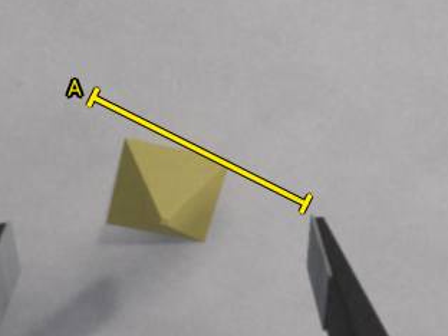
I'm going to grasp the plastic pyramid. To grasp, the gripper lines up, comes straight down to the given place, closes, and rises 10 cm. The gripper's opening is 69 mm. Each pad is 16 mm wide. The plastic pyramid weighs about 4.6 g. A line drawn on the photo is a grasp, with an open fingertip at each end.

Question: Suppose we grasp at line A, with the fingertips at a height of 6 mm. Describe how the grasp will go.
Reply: The fingers miss it, and close on air.
